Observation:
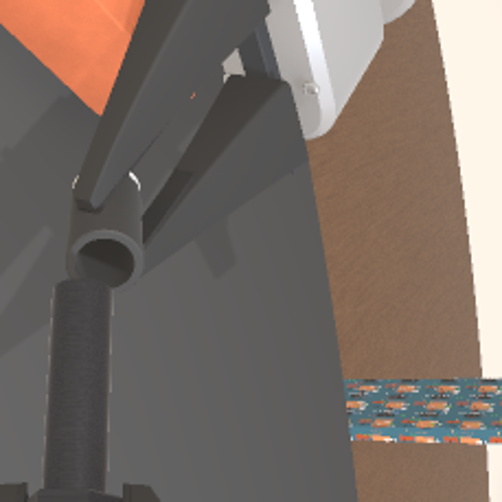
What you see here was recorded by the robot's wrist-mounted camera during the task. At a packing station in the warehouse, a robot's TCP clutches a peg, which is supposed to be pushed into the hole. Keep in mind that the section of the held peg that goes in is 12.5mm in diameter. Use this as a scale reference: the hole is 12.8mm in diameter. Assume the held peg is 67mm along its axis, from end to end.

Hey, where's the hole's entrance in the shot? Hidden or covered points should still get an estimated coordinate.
[104, 264]
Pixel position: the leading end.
[82, 291]
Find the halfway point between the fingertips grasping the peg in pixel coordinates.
[75, 493]
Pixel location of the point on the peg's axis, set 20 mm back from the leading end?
[78, 383]
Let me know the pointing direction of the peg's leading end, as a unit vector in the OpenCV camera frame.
[0.02, -0.92, 0.38]
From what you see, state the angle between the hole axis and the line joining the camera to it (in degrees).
33°
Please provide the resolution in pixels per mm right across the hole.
4.7
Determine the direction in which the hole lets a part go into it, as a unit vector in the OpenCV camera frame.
[0.00, -0.62, 0.79]
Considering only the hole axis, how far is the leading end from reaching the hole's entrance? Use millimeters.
7.0 mm
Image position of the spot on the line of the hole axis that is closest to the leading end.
[104, 282]
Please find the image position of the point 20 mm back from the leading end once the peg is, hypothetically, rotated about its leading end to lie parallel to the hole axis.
[79, 352]
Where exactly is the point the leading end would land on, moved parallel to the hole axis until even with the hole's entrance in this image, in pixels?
[83, 273]
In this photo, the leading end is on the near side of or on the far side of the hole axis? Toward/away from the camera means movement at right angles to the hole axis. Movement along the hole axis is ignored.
Far side
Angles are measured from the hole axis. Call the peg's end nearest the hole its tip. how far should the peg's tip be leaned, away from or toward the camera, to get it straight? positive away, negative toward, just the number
+30°
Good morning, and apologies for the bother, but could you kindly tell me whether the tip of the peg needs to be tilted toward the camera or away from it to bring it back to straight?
Away
